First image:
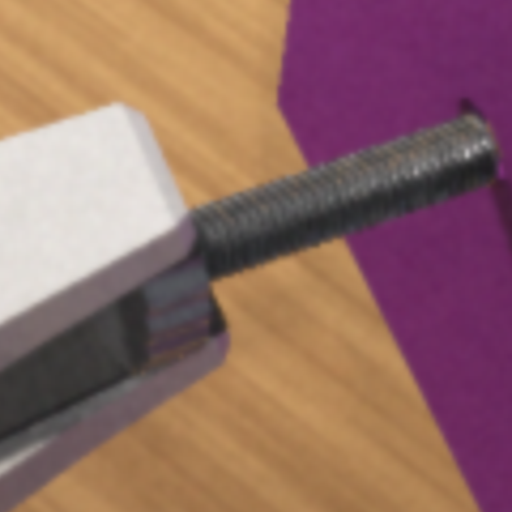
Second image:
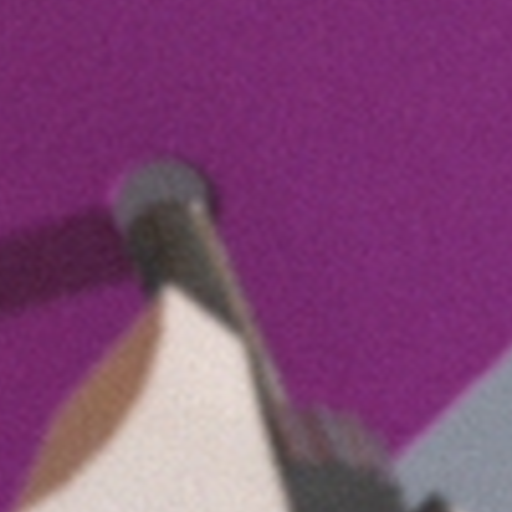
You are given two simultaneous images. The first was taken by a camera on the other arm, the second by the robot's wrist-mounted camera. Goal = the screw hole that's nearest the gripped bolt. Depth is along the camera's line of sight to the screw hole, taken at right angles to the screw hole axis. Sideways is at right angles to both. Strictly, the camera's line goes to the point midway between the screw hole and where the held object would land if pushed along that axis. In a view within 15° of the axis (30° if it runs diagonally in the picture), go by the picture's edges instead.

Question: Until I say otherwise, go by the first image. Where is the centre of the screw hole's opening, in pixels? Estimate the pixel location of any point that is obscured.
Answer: [481, 144]

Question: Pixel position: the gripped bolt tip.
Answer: [480, 149]

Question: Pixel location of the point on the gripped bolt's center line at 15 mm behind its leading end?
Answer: [319, 204]

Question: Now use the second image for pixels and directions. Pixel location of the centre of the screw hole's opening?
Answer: [161, 209]

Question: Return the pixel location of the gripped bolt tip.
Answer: [166, 231]

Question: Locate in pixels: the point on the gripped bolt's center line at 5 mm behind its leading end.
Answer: [183, 274]

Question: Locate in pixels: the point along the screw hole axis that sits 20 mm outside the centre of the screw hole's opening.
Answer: [194, 360]

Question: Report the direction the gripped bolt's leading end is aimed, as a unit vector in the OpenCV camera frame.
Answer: [-0.22, -0.70, 0.68]

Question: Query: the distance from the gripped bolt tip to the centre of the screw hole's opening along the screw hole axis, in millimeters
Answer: 1

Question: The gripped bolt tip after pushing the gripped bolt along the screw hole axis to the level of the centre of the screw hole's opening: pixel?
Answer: [165, 227]

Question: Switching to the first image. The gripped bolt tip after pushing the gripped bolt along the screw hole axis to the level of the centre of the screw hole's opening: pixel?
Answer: [487, 146]

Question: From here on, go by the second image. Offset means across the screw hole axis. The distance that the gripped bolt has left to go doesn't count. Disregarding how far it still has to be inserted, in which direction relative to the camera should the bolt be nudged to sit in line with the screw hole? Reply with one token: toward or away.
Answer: toward

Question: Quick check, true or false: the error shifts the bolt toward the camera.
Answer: False

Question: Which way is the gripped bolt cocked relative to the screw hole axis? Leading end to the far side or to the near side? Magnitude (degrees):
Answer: 8 degrees to the near side

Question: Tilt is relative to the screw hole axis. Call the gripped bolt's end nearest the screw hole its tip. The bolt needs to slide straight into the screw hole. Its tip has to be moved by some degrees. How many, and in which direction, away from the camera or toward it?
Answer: 8 degrees, away from the camera.

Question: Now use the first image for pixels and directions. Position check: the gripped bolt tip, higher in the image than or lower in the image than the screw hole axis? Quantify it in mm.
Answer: 0 mm

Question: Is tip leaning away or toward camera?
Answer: away

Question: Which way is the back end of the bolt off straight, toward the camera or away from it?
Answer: Toward the camera, by 10°.
